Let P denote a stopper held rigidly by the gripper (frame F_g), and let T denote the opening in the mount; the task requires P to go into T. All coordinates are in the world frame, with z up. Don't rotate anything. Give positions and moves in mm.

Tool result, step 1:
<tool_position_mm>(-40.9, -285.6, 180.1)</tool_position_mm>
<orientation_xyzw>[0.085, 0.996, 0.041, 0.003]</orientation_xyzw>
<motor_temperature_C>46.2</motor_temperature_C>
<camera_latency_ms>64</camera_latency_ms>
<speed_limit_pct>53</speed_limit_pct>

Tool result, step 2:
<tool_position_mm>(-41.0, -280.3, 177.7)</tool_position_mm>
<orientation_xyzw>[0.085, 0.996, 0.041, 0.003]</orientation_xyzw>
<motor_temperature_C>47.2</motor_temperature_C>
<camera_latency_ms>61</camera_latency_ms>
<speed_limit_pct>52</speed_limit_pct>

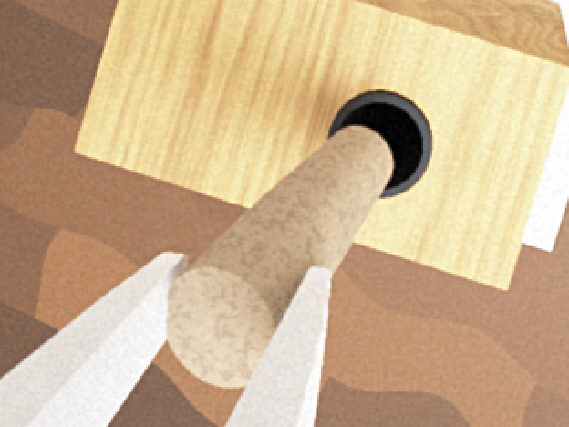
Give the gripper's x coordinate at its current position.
-41.0 mm
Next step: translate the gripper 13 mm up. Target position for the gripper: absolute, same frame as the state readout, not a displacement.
(-41.0, -280.3, 190.7)
